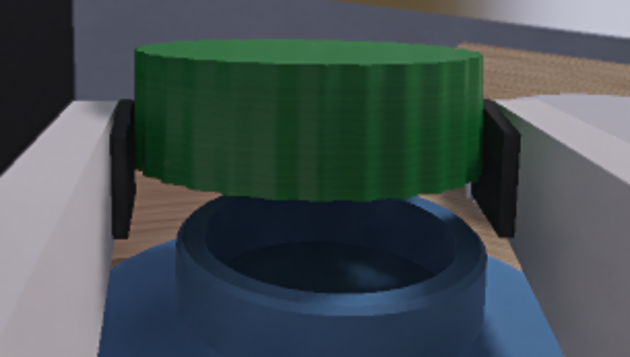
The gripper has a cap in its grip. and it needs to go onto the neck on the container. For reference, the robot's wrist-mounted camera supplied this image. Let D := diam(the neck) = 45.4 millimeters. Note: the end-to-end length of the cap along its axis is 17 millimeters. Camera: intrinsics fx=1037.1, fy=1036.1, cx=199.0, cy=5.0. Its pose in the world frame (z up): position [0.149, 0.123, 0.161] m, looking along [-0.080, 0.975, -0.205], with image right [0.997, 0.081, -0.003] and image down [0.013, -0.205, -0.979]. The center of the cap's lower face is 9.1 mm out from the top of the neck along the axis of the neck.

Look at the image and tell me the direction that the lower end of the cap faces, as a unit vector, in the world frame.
[0.00, -0.18, -0.98]
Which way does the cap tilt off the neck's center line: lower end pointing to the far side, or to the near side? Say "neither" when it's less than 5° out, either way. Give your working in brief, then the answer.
If it were straight, the cap would be seen about 70° from end-on
It's seen about 80° from end-on
Its tail end leans 80 - 70 = 10° to the far side, so its lower end points to the near side
Answer: near side
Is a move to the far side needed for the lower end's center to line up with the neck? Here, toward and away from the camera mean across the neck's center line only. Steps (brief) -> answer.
Lower end at [304, 164], neck at [328, 234]
Gap along the axis ≈ 9.1 mm
Pushed straight on, it lands at [303, 220]
Its miss has a component of 12.5 px to the far side
Scale that way ≈ 2.74 px/mm
Offset = 12.5 / 2.74 = 4.6 mm
Answer: no
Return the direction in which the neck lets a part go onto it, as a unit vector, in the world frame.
[0.00, 0.00, -1.00]
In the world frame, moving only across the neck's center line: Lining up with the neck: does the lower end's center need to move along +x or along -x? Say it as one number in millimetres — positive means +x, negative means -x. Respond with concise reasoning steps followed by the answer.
Move right ≈ 3.9 mm, along [1.00, -0.04, 0.00]
Move to the far side ≈ -4.6 mm, along [0.04, 1.00, 0.00]
x: 3.9 × 1.0 + -4.6 × 0.04 = 3.7 mm
Answer: 3.7
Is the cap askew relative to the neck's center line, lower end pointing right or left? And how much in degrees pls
0°
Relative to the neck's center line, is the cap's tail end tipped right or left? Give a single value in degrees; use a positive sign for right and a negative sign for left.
0
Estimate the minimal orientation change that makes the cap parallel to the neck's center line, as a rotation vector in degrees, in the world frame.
[10, 0, 0]
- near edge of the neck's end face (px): [329, 305]
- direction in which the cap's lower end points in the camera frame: [-0.01, 1.00, 0.03]
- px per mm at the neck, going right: 6.8
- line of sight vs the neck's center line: 66°
